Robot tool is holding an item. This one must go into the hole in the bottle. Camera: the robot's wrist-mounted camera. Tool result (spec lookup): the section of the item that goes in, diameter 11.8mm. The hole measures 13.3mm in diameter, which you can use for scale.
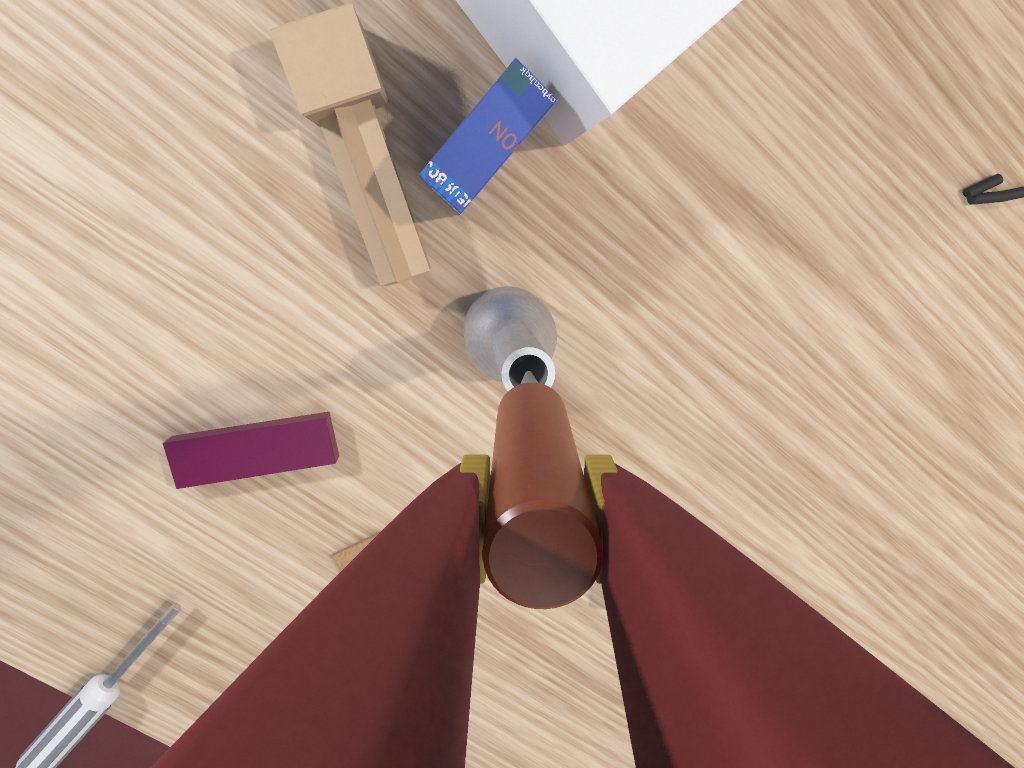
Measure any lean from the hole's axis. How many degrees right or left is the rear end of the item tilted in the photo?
5° left.
